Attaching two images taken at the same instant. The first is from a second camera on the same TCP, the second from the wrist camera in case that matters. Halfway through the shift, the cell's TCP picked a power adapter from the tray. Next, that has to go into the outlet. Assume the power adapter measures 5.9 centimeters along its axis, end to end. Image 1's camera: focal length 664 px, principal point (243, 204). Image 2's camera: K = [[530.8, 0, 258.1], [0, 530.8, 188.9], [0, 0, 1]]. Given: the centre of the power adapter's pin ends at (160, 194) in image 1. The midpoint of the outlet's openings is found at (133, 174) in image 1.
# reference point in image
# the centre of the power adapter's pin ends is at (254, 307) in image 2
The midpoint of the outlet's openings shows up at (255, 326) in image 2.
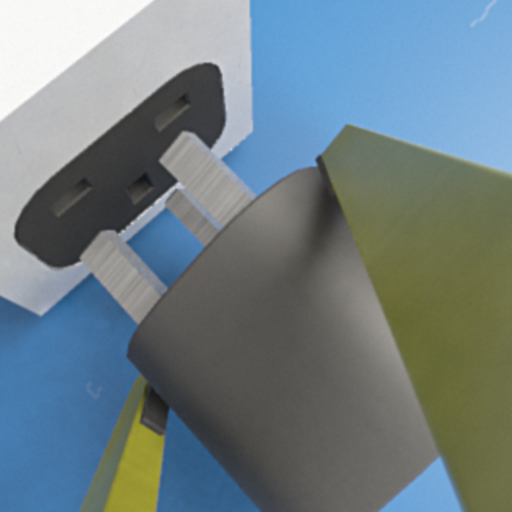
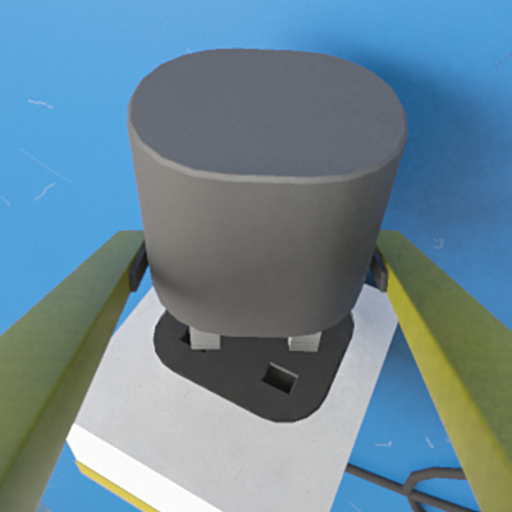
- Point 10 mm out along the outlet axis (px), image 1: (170, 212)
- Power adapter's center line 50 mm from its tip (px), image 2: (265, 146)
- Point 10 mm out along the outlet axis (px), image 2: (257, 303)
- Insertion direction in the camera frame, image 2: [-0.04, 0.72, 0.69]
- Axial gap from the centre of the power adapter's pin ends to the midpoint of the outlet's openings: 5.9 mm
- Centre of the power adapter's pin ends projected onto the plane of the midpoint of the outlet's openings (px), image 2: (253, 321)
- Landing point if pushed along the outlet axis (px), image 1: (139, 172)
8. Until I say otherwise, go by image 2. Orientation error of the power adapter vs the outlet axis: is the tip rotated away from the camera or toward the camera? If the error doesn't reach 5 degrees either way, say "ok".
ok
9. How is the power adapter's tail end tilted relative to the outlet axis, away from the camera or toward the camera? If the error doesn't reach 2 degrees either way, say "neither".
neither
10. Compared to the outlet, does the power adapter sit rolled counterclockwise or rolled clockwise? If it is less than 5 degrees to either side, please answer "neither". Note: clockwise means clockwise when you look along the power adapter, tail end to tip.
Counterclockwise
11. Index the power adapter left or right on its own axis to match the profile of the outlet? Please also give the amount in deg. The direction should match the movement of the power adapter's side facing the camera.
Left, 26.7 degrees
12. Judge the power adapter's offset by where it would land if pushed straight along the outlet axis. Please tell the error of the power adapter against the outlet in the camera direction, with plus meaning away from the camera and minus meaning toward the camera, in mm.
+1.4 mm
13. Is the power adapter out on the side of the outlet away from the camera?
Yes
